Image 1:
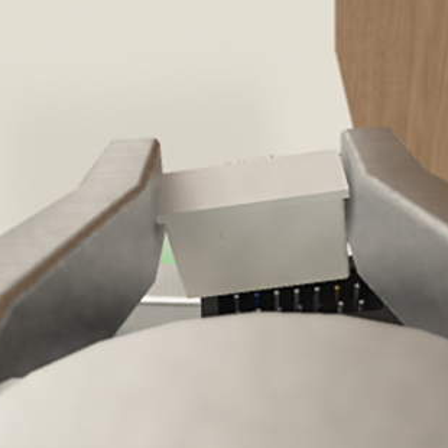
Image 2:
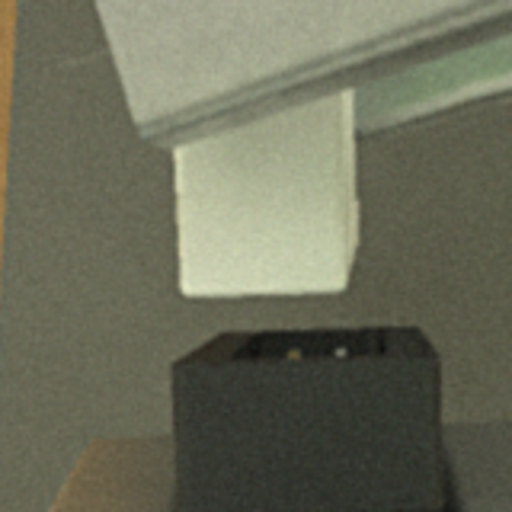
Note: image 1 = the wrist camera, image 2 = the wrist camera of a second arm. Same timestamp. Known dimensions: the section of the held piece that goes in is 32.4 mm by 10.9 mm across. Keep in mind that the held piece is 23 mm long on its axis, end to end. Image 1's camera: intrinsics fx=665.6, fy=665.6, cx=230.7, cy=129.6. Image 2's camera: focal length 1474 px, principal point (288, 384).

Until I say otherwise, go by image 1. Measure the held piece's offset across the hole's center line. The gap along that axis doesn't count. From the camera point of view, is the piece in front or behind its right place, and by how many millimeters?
Behind, 1.3 mm

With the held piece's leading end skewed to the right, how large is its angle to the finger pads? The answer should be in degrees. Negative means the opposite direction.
6

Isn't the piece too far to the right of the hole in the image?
No

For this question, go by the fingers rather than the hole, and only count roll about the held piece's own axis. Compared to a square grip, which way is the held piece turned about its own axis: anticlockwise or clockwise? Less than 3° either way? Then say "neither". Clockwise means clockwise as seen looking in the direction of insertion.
neither

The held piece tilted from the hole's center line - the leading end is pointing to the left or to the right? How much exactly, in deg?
6° right

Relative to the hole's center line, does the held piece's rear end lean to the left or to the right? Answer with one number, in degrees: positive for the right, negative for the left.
-6

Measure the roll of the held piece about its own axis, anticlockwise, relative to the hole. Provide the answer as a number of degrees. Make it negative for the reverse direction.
-1
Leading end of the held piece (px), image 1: (264, 268)
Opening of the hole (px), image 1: (298, 294)
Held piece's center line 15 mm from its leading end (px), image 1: (255, 214)
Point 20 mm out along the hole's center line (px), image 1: (298, 223)
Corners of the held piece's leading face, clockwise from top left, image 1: (185, 258), (340, 237), (350, 278), (185, 300)
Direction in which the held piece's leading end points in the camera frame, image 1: [0.15, 0.79, 0.59]
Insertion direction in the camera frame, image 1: [0.05, 0.81, 0.59]
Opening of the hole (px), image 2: (313, 342)
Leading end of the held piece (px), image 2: (280, 267)
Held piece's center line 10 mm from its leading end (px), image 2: (275, 134)
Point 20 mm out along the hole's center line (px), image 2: (305, 91)
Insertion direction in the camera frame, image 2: [0.03, 1.00, 0.09]
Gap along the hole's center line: 6.2 mm
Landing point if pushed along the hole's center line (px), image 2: (283, 348)
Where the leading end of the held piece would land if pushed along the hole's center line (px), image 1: (265, 288)
